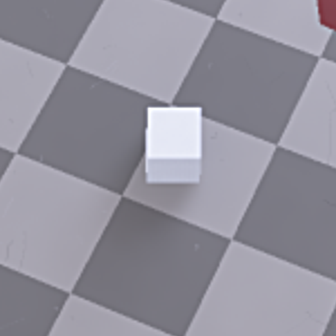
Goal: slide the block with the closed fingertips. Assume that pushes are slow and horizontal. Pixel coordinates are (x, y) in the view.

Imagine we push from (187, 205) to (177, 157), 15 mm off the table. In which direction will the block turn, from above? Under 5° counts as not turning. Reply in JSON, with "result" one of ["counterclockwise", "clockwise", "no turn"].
{"result": "no turn"}
